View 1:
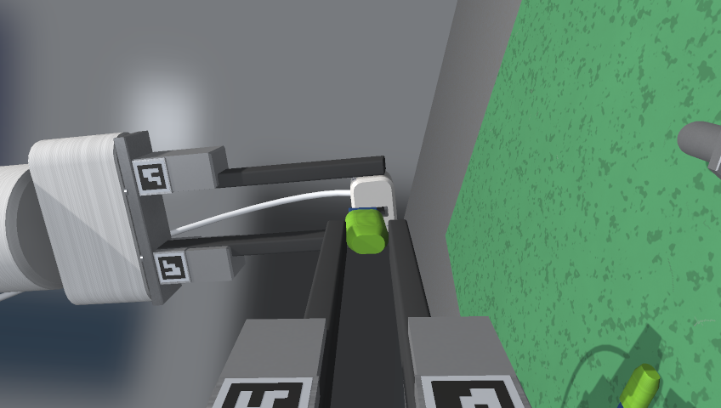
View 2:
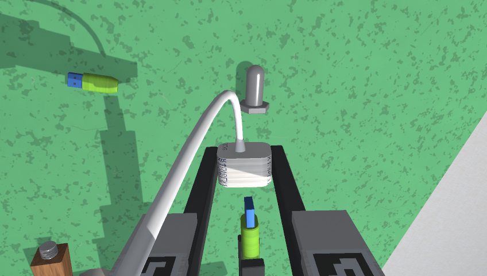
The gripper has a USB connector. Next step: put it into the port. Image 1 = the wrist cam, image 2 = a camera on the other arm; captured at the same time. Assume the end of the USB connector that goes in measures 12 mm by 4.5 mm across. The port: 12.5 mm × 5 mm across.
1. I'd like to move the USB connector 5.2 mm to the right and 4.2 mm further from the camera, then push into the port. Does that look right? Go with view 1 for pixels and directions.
No. Swing the USB connector's tail end 2° to the left, pivoting on its tip. Twist it 5° anticlockwise, as seen from its tail end. Then make that move, and slide it straight in.
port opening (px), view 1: (374, 212)
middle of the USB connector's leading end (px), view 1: (362, 212)
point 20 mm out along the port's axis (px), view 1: (376, 226)
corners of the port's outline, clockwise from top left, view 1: (360, 208), (387, 206), (388, 216), (361, 219)
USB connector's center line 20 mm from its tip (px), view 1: (365, 226)
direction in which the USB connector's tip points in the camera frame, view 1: [-0.05, -0.26, 0.96]
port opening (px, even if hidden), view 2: (240, 179)
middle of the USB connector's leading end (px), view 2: (249, 202)
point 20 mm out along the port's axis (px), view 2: (241, 210)
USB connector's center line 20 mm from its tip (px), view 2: (249, 232)
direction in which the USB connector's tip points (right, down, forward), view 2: [-0.03, -0.91, -0.42]
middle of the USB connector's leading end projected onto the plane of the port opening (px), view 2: (248, 183)
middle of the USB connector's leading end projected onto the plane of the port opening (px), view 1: (362, 205)
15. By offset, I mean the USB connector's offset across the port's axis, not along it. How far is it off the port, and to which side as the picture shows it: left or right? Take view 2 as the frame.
4.2 mm to the right
